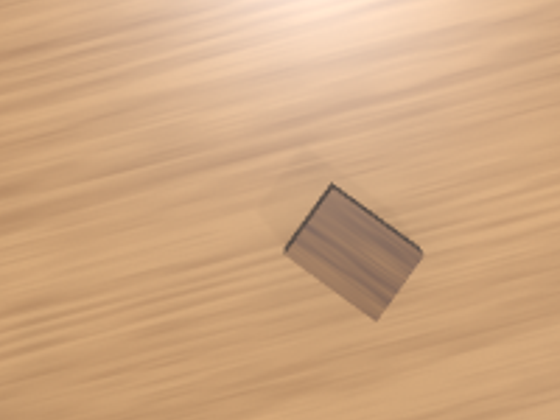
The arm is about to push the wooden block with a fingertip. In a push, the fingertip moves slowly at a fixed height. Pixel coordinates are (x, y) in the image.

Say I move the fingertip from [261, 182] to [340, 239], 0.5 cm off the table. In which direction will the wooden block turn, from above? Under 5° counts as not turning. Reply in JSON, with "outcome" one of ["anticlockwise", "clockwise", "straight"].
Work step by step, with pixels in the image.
In the image, it goes mostly right.
The center of mass is at [353, 250].
The push's line passes through the center of mass.
Pushing right, through the center of mass, slides it with almost no turn.
Answer: {"outcome": "straight"}
